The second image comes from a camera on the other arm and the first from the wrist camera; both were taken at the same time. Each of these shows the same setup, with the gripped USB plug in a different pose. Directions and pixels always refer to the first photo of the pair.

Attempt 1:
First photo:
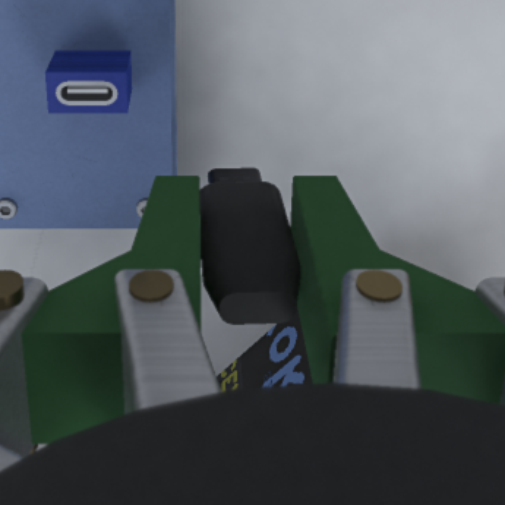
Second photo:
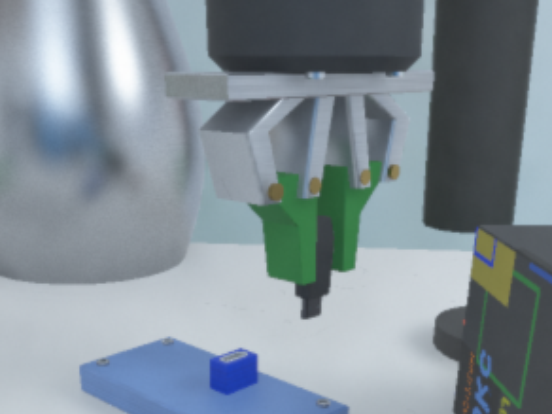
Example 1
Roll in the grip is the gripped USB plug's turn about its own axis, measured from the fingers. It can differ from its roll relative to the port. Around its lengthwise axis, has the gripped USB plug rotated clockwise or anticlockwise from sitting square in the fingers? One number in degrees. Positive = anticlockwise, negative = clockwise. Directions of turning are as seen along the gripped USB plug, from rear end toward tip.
0
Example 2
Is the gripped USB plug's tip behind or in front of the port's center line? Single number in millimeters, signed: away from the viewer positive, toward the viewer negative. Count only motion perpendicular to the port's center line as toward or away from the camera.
7
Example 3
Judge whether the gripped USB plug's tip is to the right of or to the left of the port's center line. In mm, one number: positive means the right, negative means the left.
25
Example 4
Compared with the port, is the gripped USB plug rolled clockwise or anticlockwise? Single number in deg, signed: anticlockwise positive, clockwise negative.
0

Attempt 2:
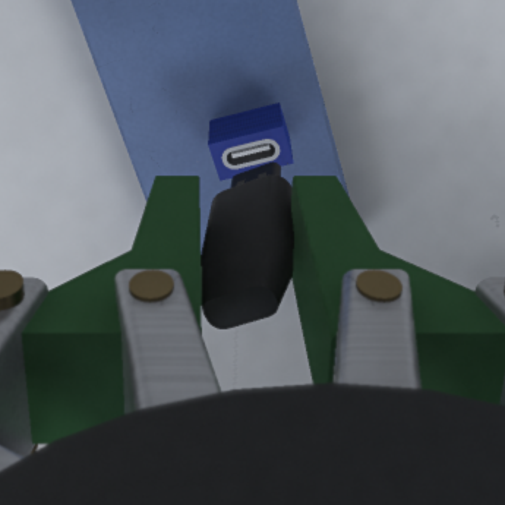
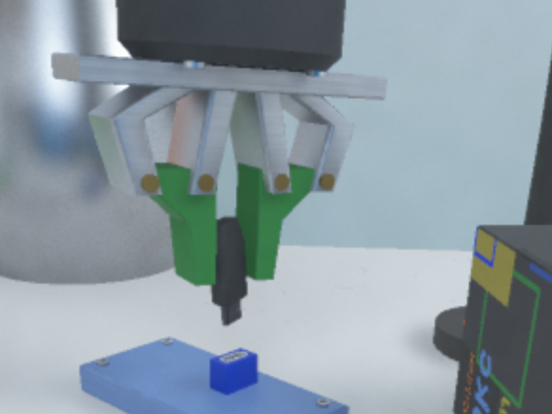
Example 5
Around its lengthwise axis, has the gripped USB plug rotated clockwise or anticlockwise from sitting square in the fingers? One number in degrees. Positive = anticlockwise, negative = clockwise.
27
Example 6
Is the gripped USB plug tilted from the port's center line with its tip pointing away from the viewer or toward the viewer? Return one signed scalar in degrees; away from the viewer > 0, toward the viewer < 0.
-1
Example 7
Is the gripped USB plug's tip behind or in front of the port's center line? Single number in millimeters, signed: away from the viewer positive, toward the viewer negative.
-2
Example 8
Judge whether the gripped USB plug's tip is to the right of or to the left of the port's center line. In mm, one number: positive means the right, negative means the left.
1
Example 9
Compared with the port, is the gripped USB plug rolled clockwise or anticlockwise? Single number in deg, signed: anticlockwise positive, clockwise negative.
10

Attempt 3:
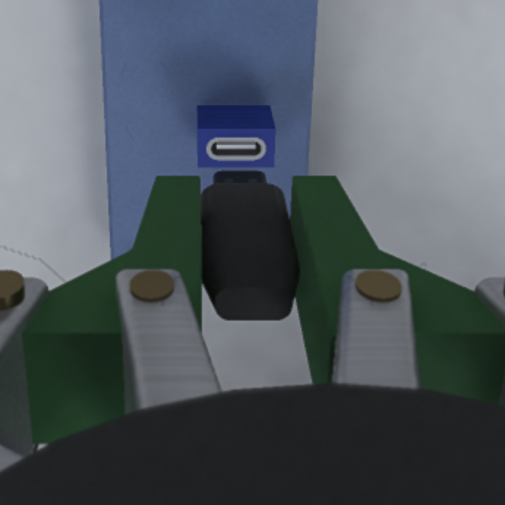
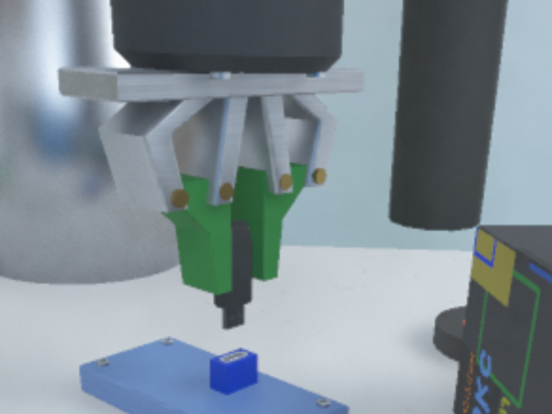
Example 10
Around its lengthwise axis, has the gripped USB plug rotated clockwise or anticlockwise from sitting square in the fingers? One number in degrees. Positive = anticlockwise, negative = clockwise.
0
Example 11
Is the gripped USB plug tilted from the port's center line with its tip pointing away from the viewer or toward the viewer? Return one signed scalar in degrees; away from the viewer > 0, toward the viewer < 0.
0
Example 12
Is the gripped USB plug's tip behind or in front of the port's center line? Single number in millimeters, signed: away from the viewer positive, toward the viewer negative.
0
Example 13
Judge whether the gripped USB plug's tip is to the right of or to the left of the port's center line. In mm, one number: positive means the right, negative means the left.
0
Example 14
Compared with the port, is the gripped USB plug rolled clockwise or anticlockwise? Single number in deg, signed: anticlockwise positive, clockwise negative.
0

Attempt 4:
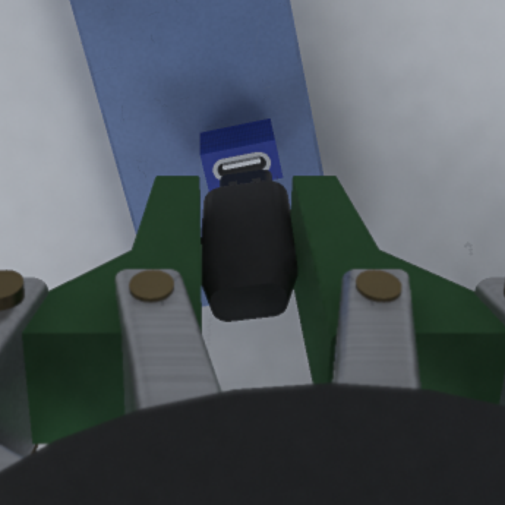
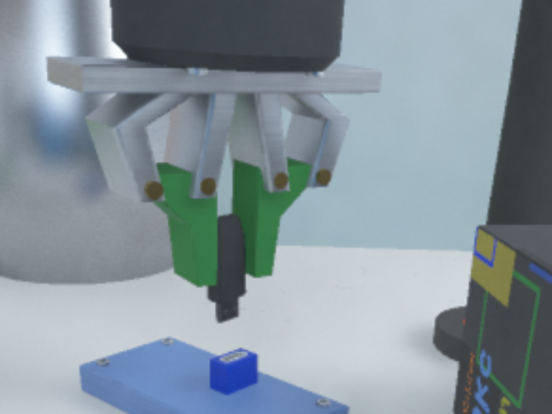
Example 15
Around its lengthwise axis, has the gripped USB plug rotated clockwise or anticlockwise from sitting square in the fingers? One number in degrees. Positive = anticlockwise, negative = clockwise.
11
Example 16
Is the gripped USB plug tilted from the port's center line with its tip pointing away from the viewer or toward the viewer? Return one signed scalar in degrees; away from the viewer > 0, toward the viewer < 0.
-1
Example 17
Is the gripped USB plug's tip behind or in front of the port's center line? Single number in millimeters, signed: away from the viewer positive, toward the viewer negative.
-3
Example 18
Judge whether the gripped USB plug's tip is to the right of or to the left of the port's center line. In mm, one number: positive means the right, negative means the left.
0
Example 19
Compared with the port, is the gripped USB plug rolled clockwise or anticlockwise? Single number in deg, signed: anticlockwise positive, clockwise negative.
-2
